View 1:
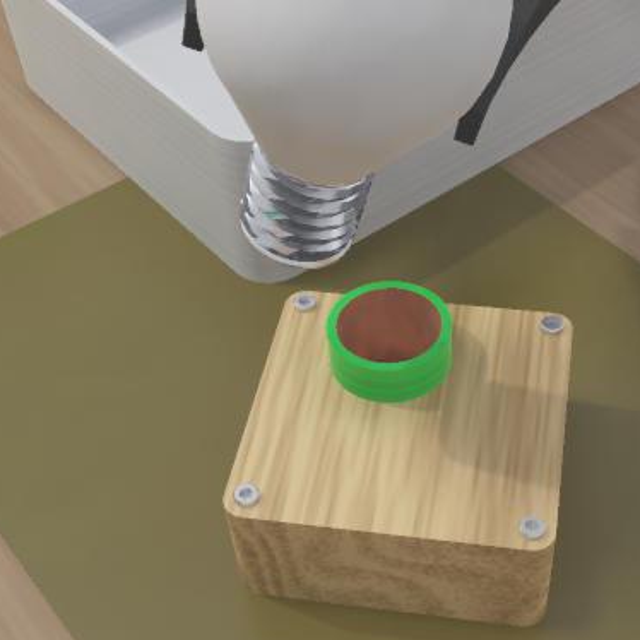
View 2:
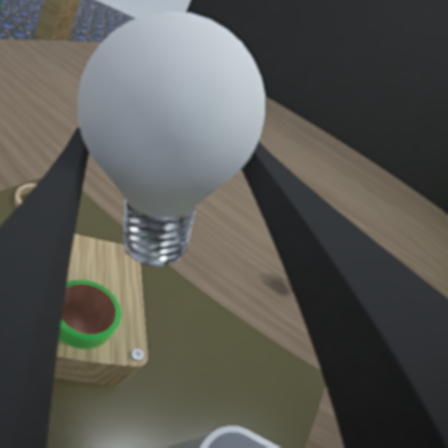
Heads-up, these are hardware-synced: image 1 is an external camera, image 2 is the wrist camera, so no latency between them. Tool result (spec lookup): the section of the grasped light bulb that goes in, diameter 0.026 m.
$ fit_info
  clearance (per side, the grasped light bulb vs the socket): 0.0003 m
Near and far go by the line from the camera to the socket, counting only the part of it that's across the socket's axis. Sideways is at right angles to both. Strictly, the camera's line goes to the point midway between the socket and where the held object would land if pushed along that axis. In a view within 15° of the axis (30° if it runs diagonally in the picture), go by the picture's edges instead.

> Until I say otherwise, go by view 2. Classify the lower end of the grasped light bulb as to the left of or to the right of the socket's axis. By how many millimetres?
right, 11.5 mm

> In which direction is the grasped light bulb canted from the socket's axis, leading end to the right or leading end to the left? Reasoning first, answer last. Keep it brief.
Leading end at (155, 244)
50 mm back along its center line: (168, 132)
If it were straight, that would be at (212, 141)
The difference has a component of 43.3 px to the left
At about 3.14 px/mm, that's 43.3 / 3.14 = 13.8 mm
Its upper end leans asin(13.8 / 50) = 16° that way, so its leading end points to the right
Final answer: right

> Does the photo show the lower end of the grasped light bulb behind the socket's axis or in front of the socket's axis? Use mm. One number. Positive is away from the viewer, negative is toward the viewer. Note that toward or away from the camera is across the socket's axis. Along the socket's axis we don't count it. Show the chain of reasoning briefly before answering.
View 2: leading end at (155, 244), socket at (87, 308)
View 1: leading end at (296, 228), socket at (388, 324)
Let g be the gap along the axis, d the offset away from view 2's camera, and s the offset to the right in view 2
s ≈ 11.5 mm
In view 2 it looks 34.5 mm out along the axis: 0.53 g + 0.84 d - 0.06 s = 34.5
In view 1 it looks 22.0 mm out along the axis: 0.71 g - 0.58 d + 0.4 s = 22.0
Solving: g = 38.8 mm, d = 17.4 mm
Final answer: 17.4
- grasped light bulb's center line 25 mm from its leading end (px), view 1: (318, 142)
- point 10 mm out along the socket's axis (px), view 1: (387, 295)
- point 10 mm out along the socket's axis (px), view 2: (92, 297)
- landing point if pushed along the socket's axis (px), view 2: (124, 294)
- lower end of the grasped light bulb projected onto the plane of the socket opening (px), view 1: (311, 350)
